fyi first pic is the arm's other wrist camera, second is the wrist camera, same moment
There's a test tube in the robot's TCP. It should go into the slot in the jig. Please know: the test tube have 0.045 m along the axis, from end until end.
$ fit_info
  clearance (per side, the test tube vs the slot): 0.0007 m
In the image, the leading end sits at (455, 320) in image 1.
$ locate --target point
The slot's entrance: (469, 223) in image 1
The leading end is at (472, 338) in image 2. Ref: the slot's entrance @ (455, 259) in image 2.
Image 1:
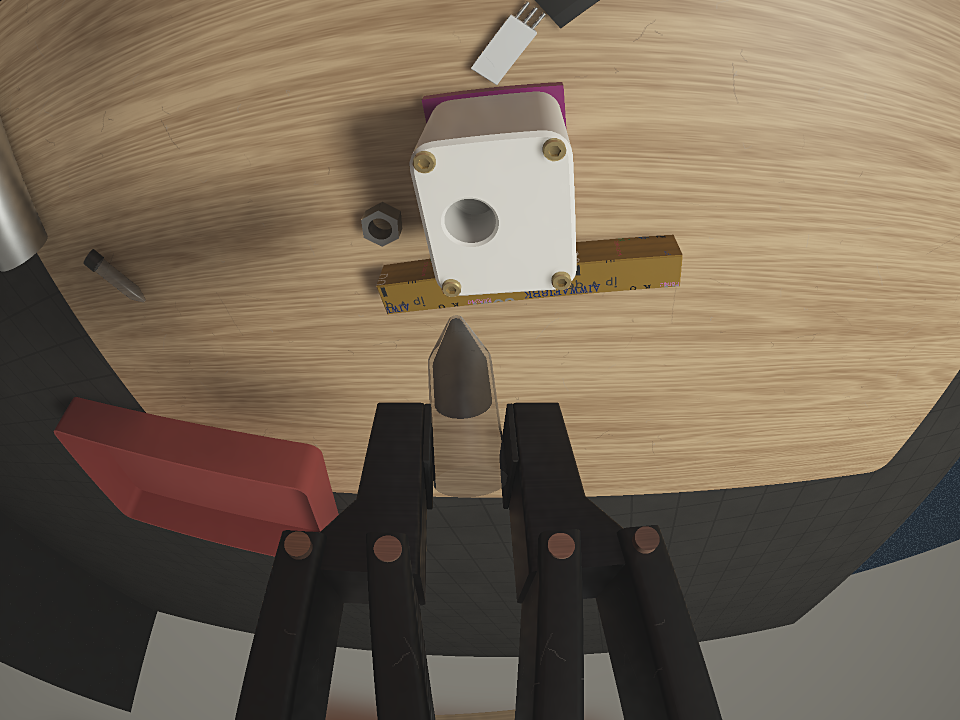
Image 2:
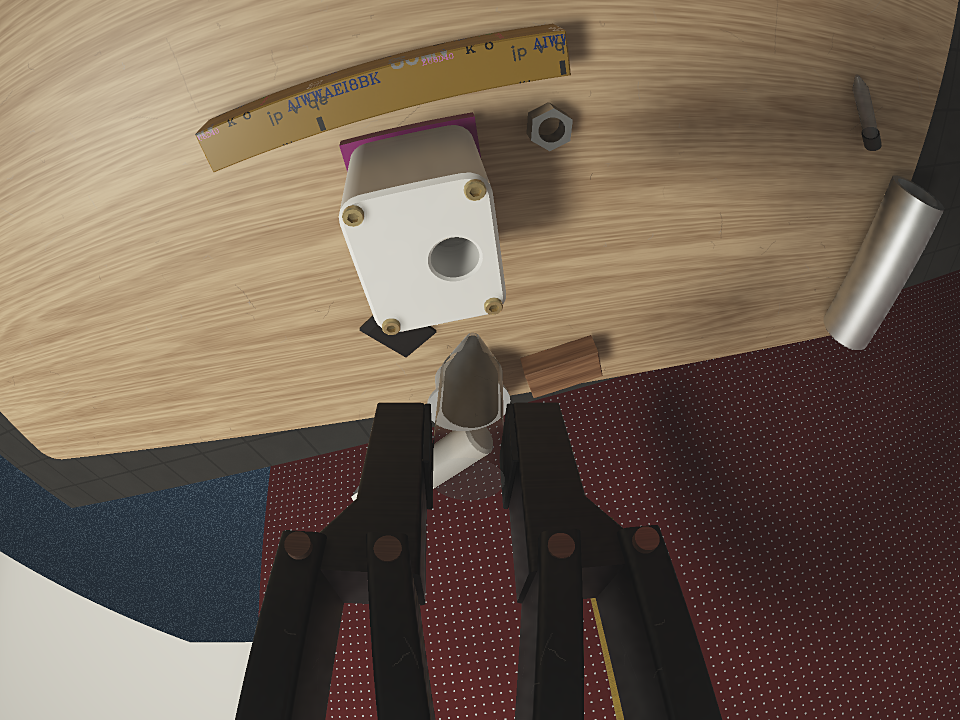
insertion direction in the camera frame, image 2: [-0.14, -0.72, 0.68]
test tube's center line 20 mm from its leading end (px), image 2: (470, 391)
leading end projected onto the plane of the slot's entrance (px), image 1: (468, 233)
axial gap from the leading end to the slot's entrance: 4.3 cm

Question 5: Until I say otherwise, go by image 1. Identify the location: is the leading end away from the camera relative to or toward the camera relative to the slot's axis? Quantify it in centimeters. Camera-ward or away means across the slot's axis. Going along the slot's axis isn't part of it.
0.4 cm away

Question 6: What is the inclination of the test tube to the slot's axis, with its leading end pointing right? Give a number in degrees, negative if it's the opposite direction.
-9.5

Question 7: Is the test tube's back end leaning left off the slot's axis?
no
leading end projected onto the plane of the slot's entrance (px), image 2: (456, 249)
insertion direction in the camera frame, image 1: [0.06, -0.72, 0.69]
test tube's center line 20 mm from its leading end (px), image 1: (461, 382)
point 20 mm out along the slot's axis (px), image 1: (464, 257)
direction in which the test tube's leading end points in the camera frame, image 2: [0.02, -0.66, 0.75]

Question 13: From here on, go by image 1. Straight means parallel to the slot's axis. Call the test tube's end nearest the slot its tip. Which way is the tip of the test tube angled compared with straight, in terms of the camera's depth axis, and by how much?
Toward the camera, 3.8°

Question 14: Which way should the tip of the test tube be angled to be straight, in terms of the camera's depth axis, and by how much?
Away from the camera, 3.8°

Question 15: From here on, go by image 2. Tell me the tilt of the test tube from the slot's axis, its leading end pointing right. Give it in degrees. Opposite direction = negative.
8.2
